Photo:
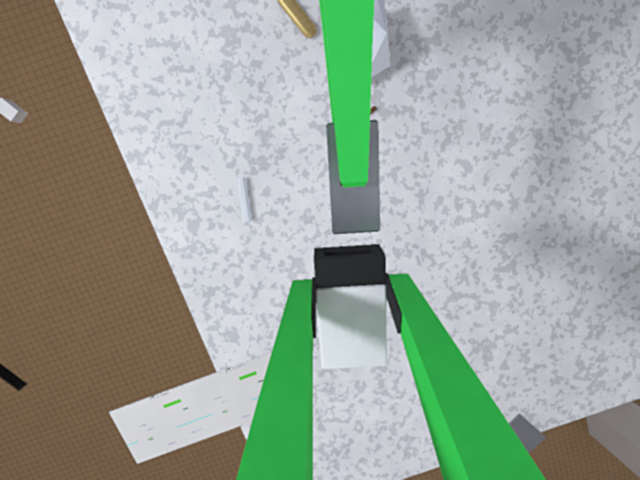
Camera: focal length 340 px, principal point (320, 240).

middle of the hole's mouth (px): (348, 251)
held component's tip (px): (355, 231)
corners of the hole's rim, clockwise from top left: (324, 250), (370, 247), (372, 252), (325, 255)
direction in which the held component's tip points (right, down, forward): [0.07, 0.96, 0.27]
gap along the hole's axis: 8.2 mm
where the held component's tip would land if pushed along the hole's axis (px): (356, 254)
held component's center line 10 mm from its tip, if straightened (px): (354, 202)
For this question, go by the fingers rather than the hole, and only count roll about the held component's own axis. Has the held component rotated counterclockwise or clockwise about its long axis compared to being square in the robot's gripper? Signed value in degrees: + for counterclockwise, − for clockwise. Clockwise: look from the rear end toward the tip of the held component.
0
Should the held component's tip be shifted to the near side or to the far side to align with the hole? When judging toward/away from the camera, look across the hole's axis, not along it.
far side
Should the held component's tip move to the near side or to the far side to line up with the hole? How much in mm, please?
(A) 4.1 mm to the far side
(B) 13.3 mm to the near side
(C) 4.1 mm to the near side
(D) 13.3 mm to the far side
A
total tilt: 0°
